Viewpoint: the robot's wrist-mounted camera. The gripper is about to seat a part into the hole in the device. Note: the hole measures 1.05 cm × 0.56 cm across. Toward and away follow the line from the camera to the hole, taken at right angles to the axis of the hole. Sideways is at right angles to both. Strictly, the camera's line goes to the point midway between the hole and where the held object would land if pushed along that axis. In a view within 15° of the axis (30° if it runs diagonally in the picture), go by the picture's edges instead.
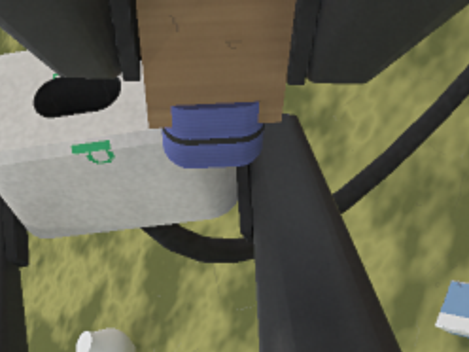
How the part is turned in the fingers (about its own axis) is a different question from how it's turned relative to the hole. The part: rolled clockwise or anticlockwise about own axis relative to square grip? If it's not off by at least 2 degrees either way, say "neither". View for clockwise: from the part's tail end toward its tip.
Anticlockwise
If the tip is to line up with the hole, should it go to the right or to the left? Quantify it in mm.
Left, 11.0 mm
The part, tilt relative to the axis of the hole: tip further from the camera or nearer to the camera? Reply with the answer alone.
Further
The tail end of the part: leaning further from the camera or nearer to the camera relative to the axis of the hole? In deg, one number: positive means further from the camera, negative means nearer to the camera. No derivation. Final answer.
-6
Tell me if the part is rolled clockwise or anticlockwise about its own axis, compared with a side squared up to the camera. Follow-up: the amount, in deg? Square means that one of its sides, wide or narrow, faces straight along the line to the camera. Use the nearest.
Anticlockwise, 5 degrees
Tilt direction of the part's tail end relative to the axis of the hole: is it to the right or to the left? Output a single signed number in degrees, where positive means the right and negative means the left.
+12
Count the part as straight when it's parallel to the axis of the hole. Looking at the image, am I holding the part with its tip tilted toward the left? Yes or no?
Yes
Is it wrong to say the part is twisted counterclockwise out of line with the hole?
No
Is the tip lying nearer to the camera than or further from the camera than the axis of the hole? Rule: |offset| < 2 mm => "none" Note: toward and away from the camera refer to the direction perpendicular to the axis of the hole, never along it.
Nearer
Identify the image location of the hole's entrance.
(76, 94)
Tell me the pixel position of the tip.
(213, 146)
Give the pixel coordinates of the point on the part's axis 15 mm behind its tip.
(214, 33)
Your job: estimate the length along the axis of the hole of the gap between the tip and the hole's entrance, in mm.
1.8 mm
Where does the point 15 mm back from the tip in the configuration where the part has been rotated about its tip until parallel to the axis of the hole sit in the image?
(172, 33)
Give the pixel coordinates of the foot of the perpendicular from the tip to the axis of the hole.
(70, 82)
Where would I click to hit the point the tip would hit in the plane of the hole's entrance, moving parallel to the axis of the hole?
(217, 157)
